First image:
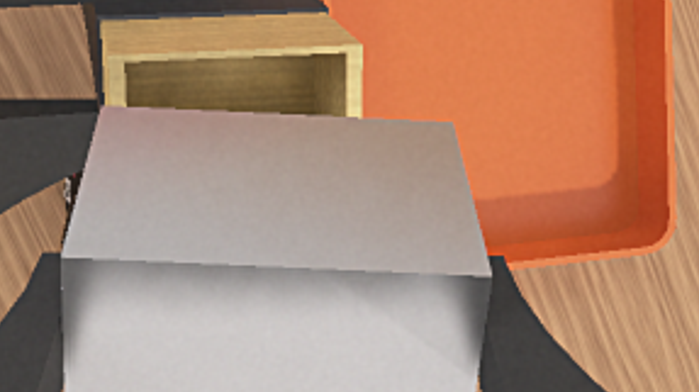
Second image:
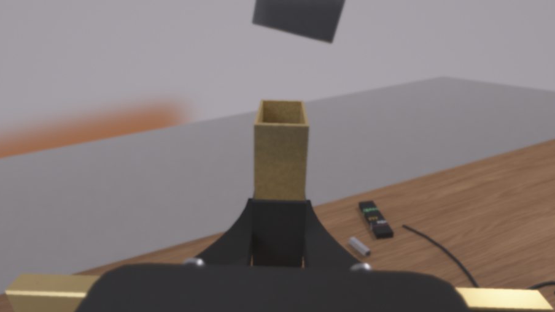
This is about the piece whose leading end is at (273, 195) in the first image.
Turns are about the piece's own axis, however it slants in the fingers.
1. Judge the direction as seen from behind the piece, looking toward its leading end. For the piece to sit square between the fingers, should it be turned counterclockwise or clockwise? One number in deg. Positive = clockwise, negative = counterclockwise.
-2

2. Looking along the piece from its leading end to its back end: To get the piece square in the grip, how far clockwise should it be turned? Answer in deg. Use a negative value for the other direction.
2

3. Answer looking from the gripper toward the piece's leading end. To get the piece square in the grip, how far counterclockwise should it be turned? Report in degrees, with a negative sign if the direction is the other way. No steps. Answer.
2

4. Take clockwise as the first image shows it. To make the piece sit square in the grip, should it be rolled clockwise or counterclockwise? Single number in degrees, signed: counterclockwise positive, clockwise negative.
2
